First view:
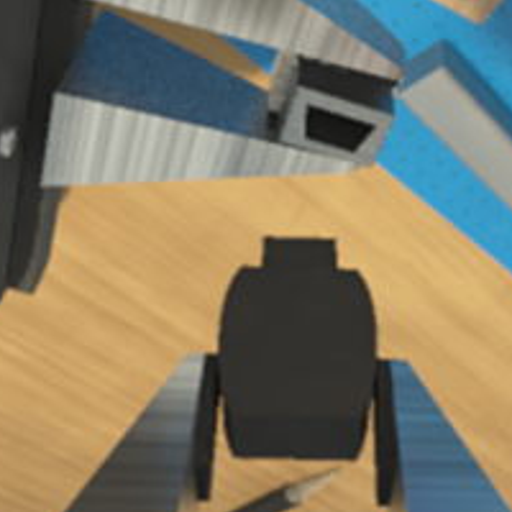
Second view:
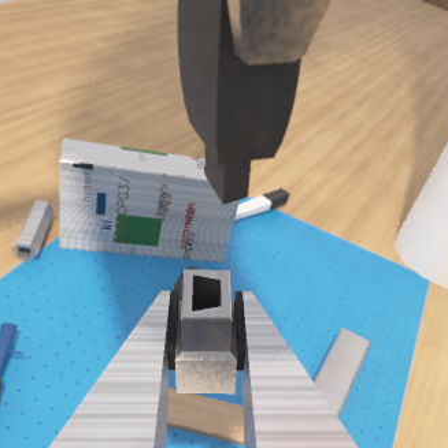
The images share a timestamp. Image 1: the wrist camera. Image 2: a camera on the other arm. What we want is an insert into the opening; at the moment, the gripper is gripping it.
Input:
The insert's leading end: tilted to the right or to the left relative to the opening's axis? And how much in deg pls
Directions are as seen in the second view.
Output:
1° left
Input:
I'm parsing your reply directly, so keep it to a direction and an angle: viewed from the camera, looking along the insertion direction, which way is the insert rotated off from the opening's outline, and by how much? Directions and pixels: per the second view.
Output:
counterclockwise 17°
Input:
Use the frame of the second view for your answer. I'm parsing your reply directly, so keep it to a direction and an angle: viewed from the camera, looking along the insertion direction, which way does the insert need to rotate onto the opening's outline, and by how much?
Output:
clockwise 17°
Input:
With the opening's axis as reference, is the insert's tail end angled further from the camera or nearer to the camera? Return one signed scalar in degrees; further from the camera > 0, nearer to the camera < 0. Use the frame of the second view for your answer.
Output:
0
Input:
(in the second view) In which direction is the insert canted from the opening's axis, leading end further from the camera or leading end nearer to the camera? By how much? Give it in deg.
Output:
0°
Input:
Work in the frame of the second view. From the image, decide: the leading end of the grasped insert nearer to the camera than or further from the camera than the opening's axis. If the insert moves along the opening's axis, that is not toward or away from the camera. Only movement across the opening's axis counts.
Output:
Nearer
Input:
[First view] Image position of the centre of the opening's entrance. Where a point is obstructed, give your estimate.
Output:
[335, 130]
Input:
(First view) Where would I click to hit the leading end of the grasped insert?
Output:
[299, 249]
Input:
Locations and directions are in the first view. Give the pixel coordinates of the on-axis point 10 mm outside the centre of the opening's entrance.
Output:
[336, 167]
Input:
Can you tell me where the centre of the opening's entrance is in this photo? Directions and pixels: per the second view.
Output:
[206, 292]
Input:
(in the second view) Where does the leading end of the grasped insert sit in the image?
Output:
[226, 188]
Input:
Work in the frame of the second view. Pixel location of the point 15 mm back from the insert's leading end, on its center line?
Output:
[231, 99]
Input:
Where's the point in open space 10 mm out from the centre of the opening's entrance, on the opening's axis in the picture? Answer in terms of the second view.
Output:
[206, 255]
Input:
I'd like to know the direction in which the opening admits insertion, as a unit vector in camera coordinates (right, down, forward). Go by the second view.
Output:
[-0.04, 0.72, 0.69]
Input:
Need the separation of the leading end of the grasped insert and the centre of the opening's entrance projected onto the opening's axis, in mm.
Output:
28
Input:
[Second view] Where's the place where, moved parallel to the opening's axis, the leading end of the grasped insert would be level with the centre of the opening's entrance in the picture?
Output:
[222, 306]
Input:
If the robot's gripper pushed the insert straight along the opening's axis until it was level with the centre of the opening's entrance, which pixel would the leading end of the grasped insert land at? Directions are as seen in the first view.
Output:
[302, 139]
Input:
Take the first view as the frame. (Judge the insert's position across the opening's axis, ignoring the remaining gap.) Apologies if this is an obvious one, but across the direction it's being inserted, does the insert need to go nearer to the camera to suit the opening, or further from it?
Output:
nearer
